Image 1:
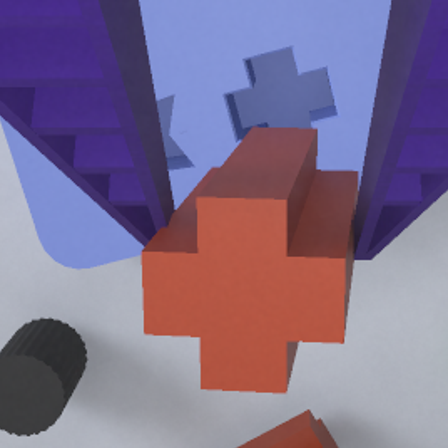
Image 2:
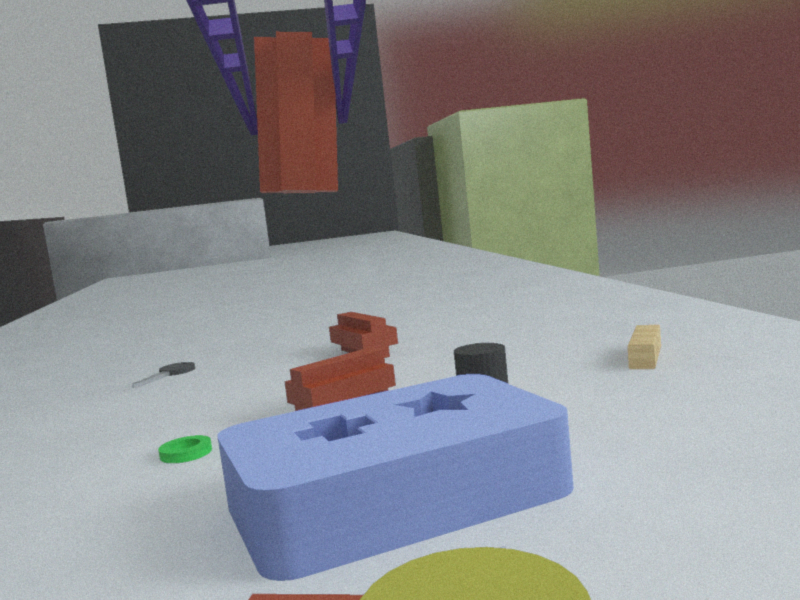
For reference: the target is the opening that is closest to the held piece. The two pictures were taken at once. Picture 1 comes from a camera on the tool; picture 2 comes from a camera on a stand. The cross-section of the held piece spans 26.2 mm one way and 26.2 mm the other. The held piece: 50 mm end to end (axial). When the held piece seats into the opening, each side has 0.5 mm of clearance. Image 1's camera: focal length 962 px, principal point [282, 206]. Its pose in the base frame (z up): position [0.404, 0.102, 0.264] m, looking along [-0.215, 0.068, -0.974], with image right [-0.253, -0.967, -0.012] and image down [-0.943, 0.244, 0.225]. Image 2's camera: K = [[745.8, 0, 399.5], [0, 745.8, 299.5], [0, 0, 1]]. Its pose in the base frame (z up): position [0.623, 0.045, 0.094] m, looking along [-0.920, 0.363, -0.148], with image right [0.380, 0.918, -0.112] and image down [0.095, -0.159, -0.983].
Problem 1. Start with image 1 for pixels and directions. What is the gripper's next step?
Tilt the held piece's tail end 6° right, pivoting on its tip. Twist it 15° counterclockwise, as seen from its tail end. Shift the held piece 1.6 mm left and 6.6 mm up in the image. Then push it straight in.

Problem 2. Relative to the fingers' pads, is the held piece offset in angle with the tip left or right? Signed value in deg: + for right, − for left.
+7
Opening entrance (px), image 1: [281, 105]
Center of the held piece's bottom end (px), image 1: [284, 200]
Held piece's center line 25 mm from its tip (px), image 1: [267, 240]
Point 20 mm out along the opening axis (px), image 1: [280, 115]
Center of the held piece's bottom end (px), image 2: [299, 191]
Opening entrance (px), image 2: [334, 426]
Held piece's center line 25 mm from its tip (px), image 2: [296, 118]
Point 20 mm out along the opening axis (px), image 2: [327, 372]
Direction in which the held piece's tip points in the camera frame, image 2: [0.02, 0.99, 0.11]
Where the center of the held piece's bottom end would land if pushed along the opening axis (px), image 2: [329, 421]
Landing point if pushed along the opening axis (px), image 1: [287, 130]

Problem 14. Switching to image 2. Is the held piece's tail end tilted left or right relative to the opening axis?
Right

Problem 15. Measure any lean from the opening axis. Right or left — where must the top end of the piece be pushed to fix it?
It must be pushed to the left.
